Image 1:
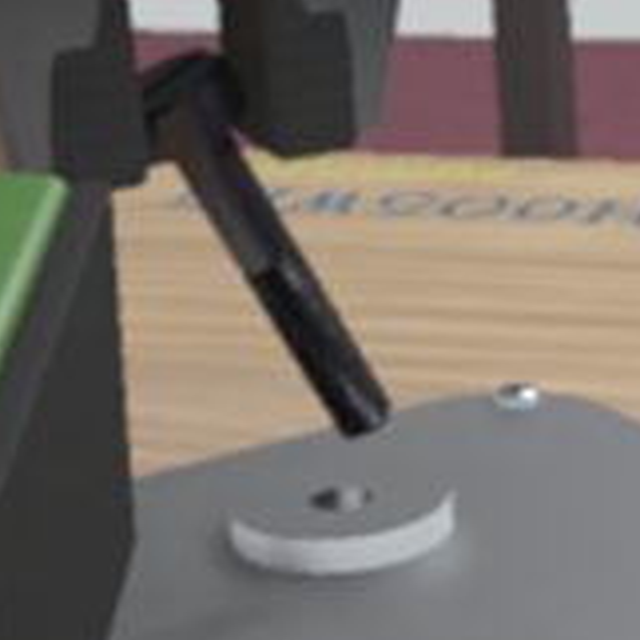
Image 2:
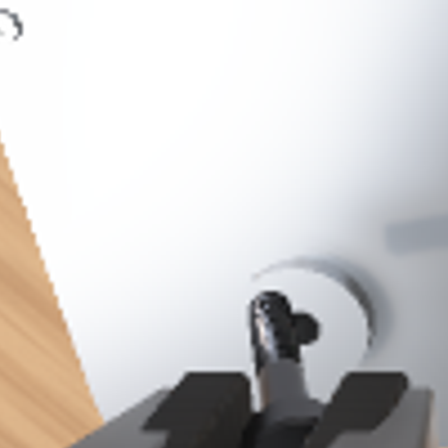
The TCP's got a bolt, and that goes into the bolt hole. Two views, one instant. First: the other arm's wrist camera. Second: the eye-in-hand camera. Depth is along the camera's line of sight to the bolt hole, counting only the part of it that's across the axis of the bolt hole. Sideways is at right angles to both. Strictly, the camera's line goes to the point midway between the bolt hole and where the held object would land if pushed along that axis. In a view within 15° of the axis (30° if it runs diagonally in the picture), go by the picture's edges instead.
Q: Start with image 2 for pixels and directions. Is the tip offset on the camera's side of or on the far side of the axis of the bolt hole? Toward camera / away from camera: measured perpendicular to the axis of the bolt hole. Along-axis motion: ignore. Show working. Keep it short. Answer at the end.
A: Image 2: tip at (269, 307), bolt hole at (301, 328)
Image 1: tip at (367, 421), bolt hole at (340, 499)
Let g be the gap along the axis, d the offset away from image 2's camera, and s the offset to the right in image 2
s ≈ -4.7 mm
In image 2 it looks -0.3 mm out along the axis: 0.61 g + 0.79 d + 0.02 s = -0.3
In image 1 it looks 5.8 mm out along the axis: 0.93 g + 0.34 d + 0.09 s = 5.8
Solving: g = 9.5 mm, d = -7.6 mm
Final answer: camera's side
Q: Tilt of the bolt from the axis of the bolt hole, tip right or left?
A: left
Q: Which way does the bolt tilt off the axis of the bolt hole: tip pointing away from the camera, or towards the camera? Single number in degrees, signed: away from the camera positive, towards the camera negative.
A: 16
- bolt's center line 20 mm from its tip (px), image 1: (241, 213)
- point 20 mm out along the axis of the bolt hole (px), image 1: (317, 262)
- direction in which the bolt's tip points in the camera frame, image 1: [0.40, 0.74, 0.54]
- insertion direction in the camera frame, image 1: [0.04, 0.93, 0.38]
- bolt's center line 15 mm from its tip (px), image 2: (280, 372)
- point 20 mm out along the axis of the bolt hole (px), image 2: (241, 423)
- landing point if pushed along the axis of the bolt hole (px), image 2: (296, 269)
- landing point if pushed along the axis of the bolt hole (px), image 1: (377, 534)
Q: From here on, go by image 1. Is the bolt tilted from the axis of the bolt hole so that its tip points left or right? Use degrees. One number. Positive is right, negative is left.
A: 23
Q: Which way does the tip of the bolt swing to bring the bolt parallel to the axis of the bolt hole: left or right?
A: left
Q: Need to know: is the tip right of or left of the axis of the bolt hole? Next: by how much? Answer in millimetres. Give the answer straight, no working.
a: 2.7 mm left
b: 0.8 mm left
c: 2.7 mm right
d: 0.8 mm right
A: c
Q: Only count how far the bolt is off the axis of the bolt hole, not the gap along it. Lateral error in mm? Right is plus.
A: 2.7 mm
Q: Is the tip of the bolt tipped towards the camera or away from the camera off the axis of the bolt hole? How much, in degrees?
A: 10° away
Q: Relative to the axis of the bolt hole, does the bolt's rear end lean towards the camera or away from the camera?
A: towards
